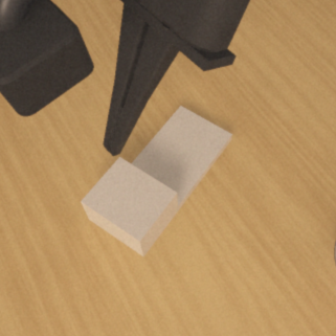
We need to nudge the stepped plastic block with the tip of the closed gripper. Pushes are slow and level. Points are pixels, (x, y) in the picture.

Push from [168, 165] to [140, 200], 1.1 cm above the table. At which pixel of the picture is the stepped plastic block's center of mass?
[147, 189]

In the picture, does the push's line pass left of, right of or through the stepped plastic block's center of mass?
Through it

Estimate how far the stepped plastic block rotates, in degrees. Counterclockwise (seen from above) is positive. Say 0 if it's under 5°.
0
